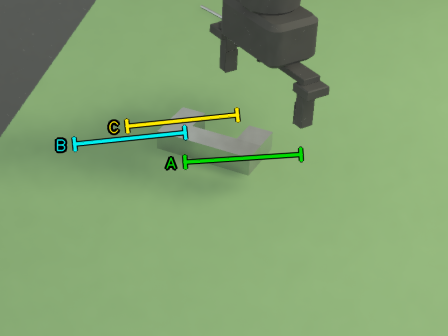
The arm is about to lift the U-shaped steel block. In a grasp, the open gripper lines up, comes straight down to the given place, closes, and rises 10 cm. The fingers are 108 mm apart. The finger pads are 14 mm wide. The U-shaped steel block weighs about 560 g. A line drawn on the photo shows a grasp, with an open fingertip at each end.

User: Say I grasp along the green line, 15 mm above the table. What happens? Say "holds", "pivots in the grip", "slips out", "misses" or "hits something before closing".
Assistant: slips out
